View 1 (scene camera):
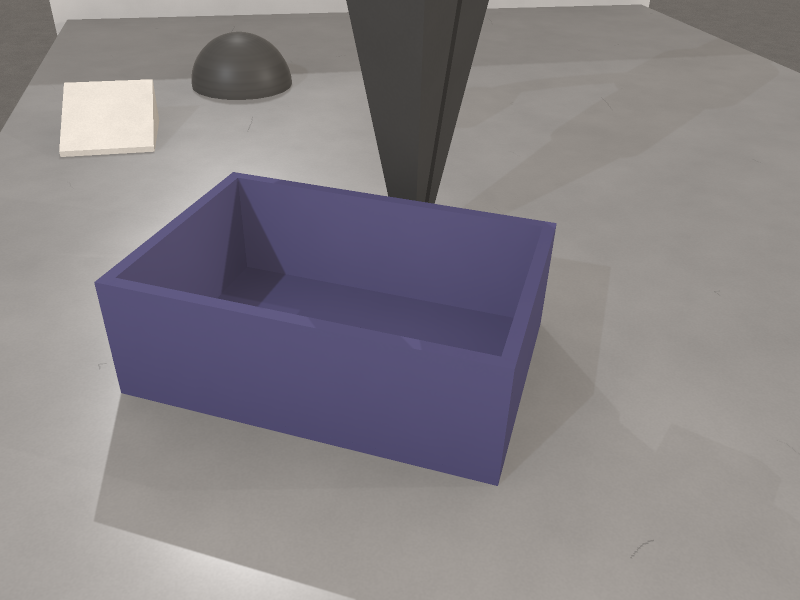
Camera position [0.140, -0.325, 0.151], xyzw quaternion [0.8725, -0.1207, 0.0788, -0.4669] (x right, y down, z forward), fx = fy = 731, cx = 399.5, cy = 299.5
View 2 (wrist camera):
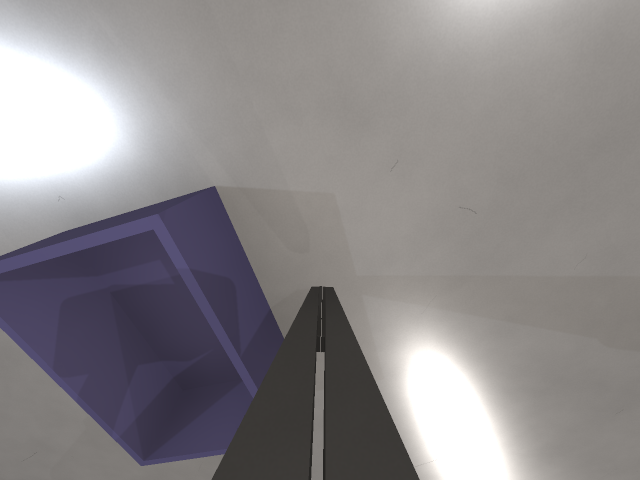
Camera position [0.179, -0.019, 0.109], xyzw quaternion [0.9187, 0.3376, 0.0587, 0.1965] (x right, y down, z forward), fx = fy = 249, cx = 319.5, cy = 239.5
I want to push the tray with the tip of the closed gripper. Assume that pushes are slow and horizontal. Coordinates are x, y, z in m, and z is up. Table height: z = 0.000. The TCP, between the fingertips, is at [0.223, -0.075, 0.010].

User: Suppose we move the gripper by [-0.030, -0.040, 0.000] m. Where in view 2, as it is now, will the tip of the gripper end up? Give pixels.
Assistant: [223, 310]

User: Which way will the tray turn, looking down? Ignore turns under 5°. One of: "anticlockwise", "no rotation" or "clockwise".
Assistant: no rotation
